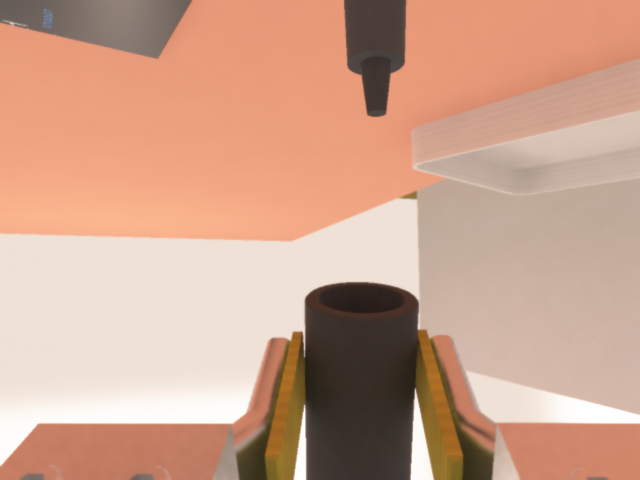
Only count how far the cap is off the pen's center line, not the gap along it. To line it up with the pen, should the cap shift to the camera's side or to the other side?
the other side
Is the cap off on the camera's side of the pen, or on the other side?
the camera's side
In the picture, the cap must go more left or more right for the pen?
More right
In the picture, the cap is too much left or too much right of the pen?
Too much left
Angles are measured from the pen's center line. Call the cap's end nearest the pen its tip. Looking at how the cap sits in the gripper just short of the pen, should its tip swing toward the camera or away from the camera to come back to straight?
Its tip should swing 18° away from the camera.
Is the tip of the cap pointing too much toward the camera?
Yes
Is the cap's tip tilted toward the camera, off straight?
Yes.
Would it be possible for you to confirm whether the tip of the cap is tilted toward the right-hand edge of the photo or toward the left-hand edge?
It is tilted toward the right-hand edge.
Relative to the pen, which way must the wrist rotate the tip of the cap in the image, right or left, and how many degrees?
Left, 2 degrees
